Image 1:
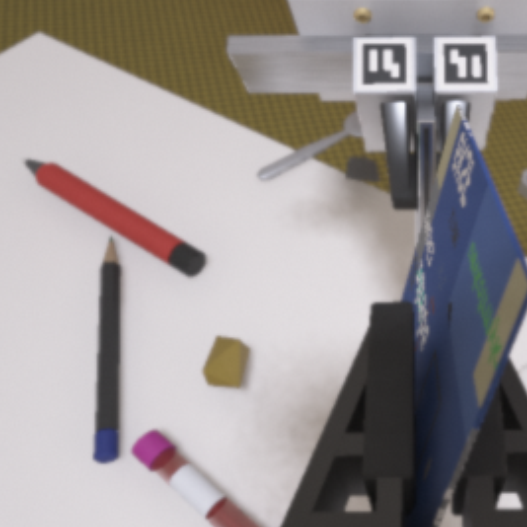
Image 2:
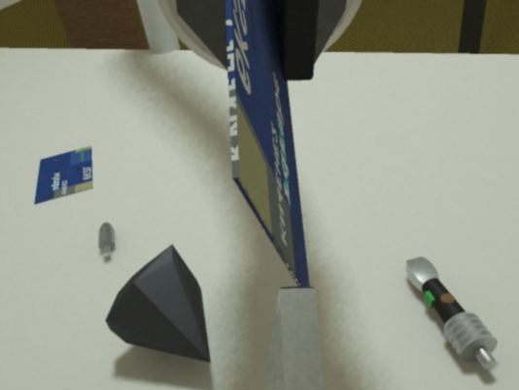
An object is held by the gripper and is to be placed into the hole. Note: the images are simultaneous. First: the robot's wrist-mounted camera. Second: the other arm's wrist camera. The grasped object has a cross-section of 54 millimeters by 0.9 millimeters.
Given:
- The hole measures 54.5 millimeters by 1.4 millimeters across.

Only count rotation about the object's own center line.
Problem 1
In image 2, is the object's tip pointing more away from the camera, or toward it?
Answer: toward

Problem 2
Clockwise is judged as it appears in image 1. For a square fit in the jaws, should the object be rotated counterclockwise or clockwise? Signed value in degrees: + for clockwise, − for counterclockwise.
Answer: -16

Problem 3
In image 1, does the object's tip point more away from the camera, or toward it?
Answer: away

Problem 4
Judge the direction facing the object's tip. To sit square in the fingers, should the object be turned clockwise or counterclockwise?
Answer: clockwise
